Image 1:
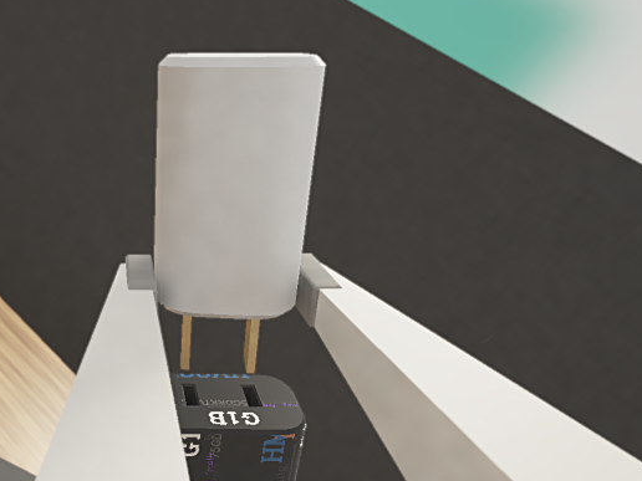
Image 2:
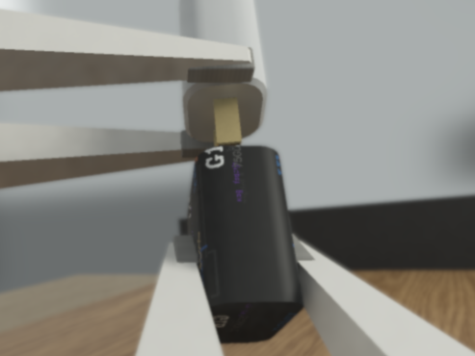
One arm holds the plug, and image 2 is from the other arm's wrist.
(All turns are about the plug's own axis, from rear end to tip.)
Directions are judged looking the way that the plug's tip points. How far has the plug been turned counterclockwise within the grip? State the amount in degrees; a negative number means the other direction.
-7
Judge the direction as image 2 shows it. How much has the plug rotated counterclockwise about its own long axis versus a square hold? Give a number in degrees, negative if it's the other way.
7
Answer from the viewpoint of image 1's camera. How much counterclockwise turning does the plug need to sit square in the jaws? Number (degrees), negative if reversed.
7
